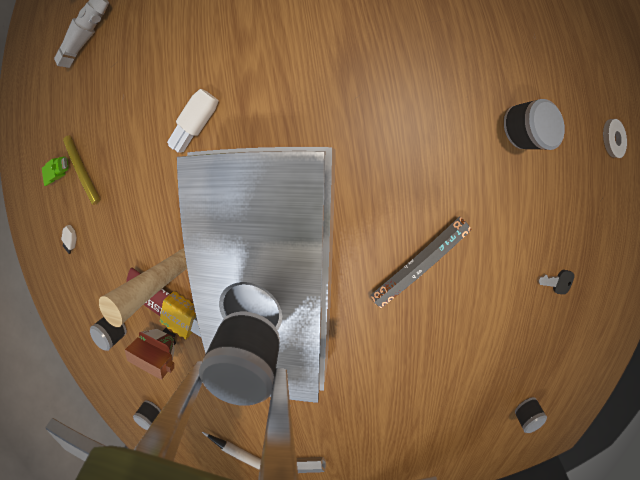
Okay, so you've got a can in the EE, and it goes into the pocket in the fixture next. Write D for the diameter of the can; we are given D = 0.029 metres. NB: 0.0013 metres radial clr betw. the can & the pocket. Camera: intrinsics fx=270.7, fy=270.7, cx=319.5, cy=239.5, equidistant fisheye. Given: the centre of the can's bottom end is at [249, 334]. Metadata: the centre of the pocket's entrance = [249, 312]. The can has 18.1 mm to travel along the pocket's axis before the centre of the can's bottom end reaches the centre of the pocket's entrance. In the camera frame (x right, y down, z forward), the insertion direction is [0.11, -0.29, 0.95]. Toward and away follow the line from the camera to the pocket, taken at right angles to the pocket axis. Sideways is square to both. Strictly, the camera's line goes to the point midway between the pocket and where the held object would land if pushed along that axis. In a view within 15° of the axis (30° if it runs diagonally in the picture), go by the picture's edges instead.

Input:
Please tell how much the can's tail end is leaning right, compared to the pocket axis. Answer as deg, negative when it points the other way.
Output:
7
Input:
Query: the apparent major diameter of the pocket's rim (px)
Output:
60 px
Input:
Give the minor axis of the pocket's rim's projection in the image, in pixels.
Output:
46 px
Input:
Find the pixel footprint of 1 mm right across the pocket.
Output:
1.9
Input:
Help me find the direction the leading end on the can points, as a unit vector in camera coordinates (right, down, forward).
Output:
[-0.02, -0.32, 0.95]
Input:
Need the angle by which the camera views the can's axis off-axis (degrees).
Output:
41°
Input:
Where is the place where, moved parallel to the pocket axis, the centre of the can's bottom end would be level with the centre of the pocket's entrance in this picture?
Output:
[260, 314]
